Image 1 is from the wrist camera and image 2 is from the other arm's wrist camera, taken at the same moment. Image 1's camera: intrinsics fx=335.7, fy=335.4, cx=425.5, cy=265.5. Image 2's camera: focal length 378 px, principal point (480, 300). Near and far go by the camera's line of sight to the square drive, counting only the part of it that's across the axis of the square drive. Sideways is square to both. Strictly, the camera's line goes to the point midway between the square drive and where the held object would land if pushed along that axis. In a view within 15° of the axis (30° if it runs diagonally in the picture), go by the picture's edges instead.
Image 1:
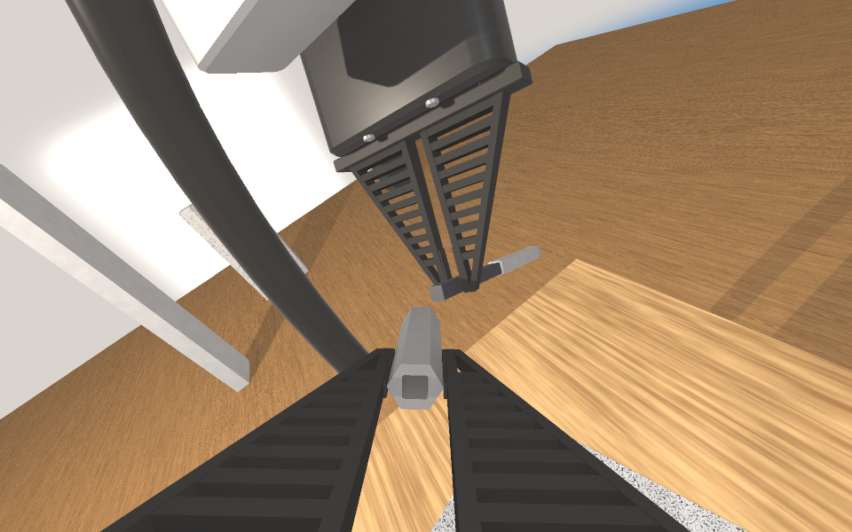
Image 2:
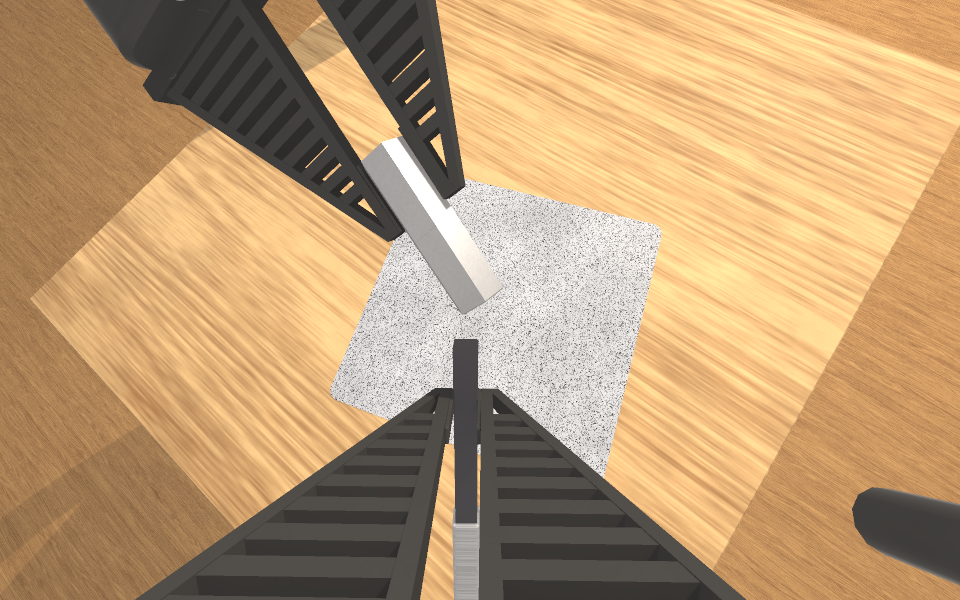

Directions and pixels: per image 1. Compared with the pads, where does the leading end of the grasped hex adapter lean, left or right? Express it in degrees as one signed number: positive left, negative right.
0
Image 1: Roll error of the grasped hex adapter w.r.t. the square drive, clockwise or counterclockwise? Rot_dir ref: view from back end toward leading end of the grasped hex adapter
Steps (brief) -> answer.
Across its leading end, its midline runs from (403, 321) to (439, 322)
Matched to the square drive, that would run from (404, 326) to (438, 317)
So it's rolled about 16° clockwise
Answer: clockwise
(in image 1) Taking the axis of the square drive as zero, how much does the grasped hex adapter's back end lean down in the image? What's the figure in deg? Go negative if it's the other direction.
17
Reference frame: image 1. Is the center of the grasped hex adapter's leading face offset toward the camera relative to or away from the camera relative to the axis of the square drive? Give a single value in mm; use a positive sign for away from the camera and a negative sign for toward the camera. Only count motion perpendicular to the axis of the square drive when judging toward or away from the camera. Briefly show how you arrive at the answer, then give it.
Image 1: leading end at (421, 322), square drive at (436, 293)
Image 2: leading end at (481, 301), square drive at (465, 344)
Let g be the gap along the axis, d the offset away from image 1's camera, and s the offset downward in image 1
s ≈ 7.7 mm
In image 1 it looks 10.0 mm out along the axis: 0.61 g + 0.79 d - 0.04 s = 10.0
In image 2 it looks 11.6 mm out along the axis: 0.91 g + 0.09 d + 0.4 s = 11.6
Solving: g = 8.7 mm, d = 6.3 mm
Answer: 6.3
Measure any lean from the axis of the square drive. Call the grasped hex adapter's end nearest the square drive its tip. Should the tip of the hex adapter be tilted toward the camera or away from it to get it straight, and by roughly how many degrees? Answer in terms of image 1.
Toward the camera, 31°
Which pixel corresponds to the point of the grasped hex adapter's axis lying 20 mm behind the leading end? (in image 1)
(419, 344)
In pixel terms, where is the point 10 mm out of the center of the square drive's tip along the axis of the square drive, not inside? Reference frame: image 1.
(421, 299)
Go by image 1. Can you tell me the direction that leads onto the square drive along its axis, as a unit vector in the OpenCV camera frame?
[0.59, -0.17, 0.79]
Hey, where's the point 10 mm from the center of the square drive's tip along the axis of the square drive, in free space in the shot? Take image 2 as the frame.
(465, 307)
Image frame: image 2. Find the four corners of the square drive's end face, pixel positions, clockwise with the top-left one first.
(454, 338), (478, 339), (478, 349), (452, 349)
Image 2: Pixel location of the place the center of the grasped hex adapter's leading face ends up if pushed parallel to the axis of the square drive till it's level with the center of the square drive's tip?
(481, 330)
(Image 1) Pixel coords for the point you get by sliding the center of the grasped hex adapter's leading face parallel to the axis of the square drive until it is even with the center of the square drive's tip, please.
(433, 315)
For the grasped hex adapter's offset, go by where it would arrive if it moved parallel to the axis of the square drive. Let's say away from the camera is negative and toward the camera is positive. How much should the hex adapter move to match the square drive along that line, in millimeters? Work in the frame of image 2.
+9.0 mm
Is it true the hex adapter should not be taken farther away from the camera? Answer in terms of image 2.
Yes
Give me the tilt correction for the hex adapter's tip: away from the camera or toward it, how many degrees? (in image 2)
Away from the camera, 11°
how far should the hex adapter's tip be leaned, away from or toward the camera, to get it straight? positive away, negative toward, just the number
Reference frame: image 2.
+11°
